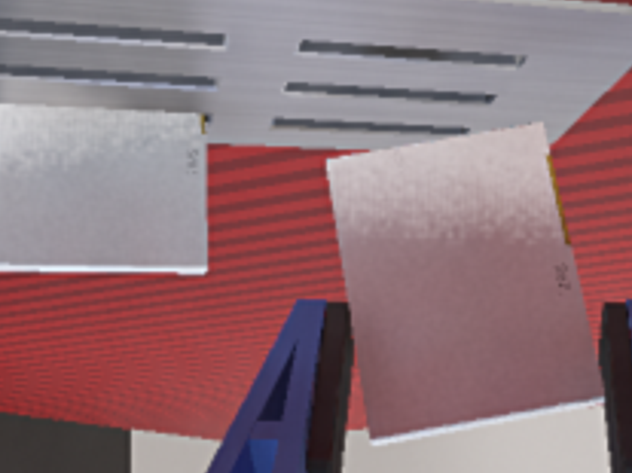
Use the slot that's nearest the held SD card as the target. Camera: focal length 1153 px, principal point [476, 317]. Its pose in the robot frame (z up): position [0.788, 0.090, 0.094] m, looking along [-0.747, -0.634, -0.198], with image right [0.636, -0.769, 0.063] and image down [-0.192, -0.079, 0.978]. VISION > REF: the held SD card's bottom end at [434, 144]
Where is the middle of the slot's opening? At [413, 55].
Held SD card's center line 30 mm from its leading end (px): [485, 403]
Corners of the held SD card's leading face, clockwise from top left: [325, 158], [542, 120], [541, 130], [328, 167]
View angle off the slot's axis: 66°
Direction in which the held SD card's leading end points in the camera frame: [-0.18, -0.93, 0.33]
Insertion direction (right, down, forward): [-0.06, -0.98, 0.20]

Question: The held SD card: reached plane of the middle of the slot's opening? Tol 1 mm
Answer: No
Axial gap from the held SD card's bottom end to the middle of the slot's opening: 10 mm
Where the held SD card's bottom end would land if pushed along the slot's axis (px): [429, 56]

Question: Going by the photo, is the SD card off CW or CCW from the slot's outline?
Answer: It's off 17° CCW.

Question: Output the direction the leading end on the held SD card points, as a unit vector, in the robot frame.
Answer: [-0.19, 0.00, -0.98]

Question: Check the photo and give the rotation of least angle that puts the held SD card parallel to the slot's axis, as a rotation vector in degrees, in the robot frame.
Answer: [0, -11, 0]

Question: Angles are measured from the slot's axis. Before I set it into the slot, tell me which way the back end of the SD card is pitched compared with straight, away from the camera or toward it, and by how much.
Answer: Toward the camera by 8°

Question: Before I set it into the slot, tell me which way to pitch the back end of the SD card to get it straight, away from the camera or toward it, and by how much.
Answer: Away from the camera by 8°

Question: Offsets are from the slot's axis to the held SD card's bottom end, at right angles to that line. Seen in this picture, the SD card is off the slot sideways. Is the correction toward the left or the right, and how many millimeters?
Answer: Toward the left, 2 mm

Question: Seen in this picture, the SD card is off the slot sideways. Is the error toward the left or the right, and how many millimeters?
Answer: Toward the right, 2 mm

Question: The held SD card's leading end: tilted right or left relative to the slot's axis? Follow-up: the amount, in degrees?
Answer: Left, 7°

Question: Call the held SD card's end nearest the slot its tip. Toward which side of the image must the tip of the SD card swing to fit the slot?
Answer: Right
